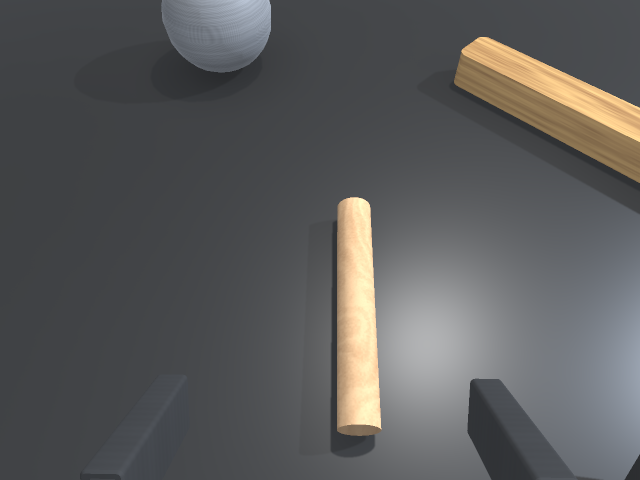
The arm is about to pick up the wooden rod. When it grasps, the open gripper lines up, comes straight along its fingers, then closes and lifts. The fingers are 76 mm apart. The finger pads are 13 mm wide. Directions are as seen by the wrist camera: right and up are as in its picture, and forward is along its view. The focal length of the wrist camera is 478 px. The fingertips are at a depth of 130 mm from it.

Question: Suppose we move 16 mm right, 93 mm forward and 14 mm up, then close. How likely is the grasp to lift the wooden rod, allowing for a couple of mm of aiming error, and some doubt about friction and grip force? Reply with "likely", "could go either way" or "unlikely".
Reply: likely
